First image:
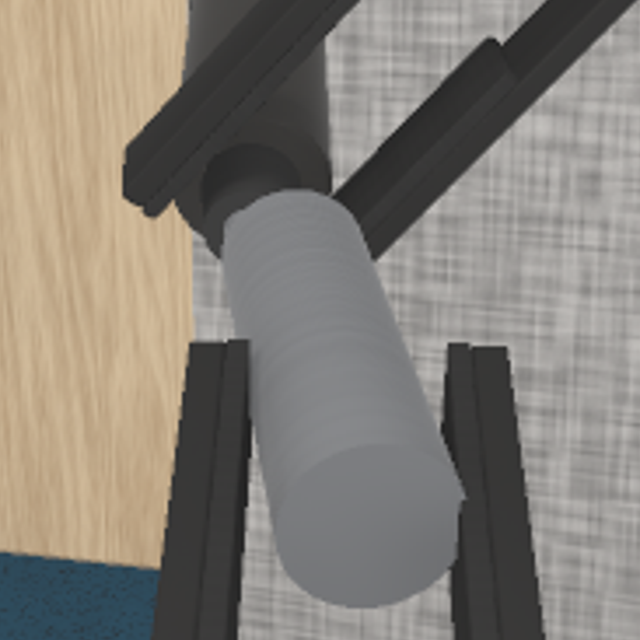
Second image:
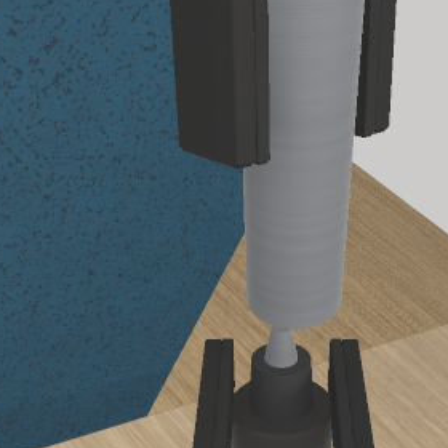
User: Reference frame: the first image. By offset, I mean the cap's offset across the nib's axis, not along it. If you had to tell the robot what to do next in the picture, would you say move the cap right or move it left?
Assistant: I'd say move it left.

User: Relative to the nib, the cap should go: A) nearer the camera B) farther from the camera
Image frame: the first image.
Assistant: B

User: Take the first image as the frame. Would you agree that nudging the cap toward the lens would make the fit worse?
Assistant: Yes

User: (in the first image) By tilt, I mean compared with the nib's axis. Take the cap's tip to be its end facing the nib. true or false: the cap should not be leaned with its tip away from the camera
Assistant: true

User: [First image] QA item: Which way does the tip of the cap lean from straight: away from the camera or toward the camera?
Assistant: The tip leans 8° away from the camera.

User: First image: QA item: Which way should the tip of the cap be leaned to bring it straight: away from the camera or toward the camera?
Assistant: The tip should be leaned 8° toward the camera.

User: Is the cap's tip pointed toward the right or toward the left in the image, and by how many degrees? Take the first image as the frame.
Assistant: Toward the left, 7°

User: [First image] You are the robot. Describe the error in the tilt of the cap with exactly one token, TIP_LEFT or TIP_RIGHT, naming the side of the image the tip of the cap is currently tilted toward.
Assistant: TIP_LEFT

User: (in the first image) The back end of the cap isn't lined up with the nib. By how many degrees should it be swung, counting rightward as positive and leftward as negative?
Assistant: -7°
